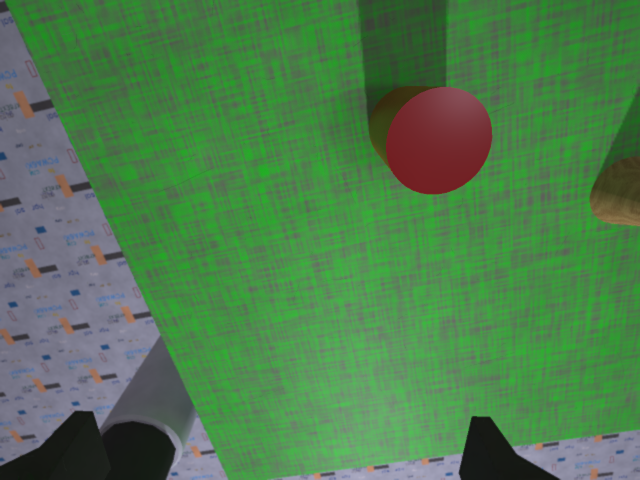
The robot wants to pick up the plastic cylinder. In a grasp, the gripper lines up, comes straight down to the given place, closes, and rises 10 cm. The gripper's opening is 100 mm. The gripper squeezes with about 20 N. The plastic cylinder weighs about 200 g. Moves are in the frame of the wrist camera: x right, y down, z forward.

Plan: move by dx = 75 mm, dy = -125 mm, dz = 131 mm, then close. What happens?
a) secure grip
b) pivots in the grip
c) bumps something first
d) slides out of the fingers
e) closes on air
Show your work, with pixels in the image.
Open fingertips: (343, 130) and (501, 132)
Their height above the table: 48 mm
Way in: clear.
The fingers overlap it by 36 mm from their tips.
Width at the pads: 59 mm
Once gripped, the pads press on it head-on.
Weight: about 200 g
Center of mass: (420, 134), 2 mm horizontally from the middle of where it's gripped
The pads can hold that.
Answer: a

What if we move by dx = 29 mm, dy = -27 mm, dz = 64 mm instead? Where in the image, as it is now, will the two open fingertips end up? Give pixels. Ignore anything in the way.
(251, 304) and (474, 306)

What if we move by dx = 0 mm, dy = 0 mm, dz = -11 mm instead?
(74, 466) and (483, 472)

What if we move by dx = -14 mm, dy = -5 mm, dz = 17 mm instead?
(91, 395) and (400, 399)
